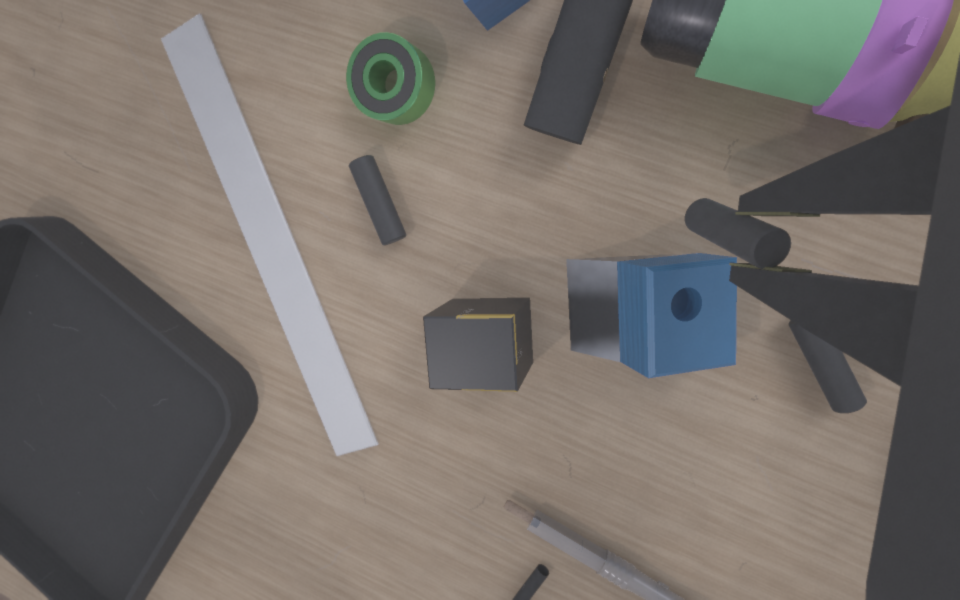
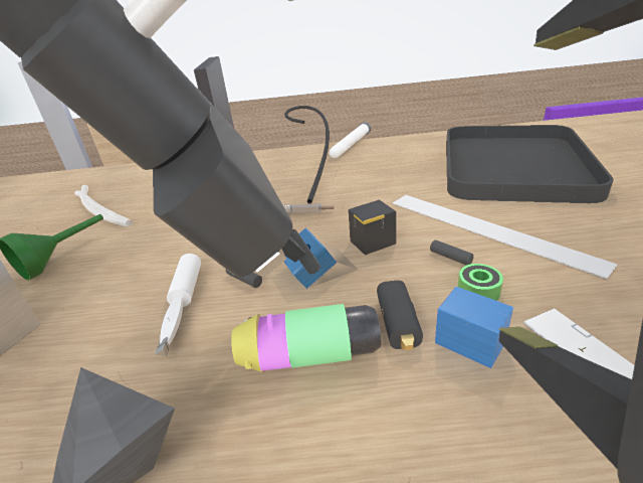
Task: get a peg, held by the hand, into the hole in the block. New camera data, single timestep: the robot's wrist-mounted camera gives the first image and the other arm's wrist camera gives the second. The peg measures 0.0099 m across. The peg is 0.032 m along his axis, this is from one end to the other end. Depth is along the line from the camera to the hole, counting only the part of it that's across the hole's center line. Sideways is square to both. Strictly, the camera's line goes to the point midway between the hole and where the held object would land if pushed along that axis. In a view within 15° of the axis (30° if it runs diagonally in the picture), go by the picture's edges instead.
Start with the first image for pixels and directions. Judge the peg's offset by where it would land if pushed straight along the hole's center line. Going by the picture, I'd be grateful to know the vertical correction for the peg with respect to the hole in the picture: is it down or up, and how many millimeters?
Down, 25.8 mm
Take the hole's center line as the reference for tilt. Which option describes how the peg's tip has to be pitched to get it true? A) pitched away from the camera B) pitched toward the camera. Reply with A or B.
B
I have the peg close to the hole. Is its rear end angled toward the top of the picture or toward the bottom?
Bottom
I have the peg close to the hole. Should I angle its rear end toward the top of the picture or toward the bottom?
Top
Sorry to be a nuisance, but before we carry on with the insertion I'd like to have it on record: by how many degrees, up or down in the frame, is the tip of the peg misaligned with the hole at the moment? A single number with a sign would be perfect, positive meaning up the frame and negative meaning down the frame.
+14°
